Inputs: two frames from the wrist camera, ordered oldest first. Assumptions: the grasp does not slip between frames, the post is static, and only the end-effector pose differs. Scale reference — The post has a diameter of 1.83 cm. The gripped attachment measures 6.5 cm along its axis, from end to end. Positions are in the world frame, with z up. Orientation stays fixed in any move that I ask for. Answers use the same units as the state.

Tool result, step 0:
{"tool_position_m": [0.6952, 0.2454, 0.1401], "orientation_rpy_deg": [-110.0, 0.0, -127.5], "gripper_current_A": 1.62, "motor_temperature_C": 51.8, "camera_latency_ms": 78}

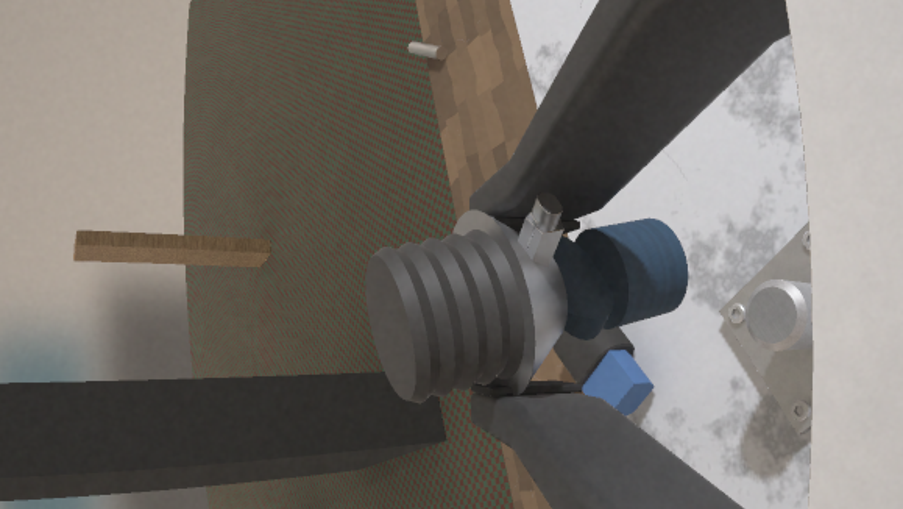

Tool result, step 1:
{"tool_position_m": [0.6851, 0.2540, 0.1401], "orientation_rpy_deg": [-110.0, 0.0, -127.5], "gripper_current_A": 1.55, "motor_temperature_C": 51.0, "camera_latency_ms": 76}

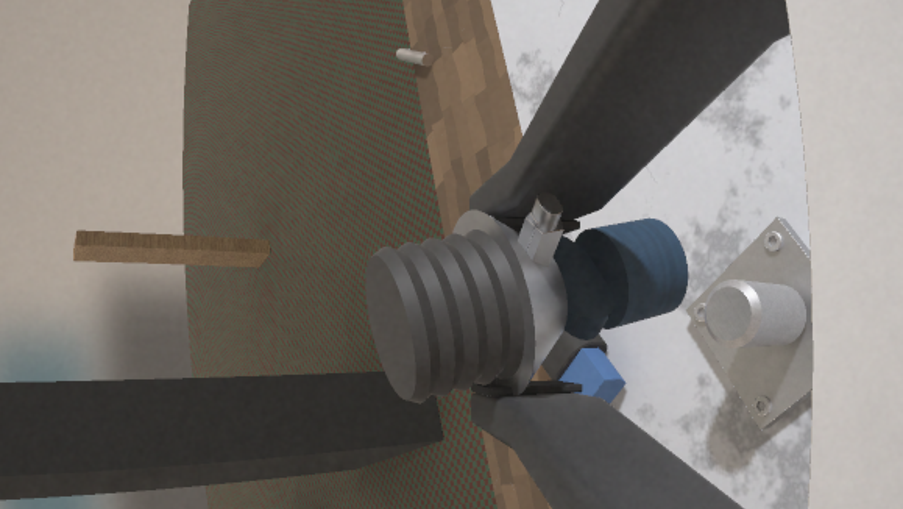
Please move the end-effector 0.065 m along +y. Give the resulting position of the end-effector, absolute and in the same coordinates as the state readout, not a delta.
[0.6851, 0.3190, 0.1401]
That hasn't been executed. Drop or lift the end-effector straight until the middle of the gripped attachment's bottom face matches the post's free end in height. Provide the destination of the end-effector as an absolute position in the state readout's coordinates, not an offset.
[0.6851, 0.2540, 0.1102]
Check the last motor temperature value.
51.0 C
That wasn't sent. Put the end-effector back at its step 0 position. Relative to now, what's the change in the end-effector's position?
[0.0101, -0.0086, 0.0000]
